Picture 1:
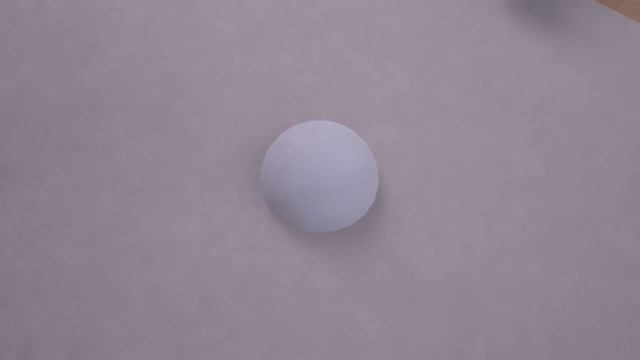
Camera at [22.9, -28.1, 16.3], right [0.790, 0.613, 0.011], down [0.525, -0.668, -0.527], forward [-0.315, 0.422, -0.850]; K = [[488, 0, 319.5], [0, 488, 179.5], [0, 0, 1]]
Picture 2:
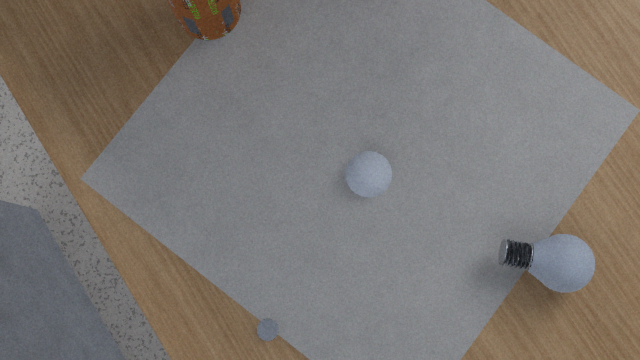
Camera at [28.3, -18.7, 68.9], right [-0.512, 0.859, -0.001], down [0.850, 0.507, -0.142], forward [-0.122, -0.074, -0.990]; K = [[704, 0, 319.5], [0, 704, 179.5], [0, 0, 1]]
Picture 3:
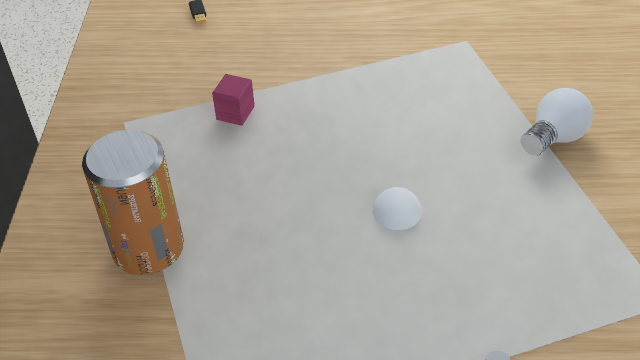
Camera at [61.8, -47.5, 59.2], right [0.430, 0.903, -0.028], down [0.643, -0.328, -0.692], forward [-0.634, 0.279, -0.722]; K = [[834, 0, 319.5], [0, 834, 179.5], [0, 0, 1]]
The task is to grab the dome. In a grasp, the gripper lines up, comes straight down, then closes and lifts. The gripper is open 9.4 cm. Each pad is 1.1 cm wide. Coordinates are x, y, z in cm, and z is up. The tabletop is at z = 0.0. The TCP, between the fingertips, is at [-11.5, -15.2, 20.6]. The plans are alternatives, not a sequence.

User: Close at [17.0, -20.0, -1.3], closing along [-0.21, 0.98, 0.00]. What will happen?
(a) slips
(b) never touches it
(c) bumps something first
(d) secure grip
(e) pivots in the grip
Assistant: c

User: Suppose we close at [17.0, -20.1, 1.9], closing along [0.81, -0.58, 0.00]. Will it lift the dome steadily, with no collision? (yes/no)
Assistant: no
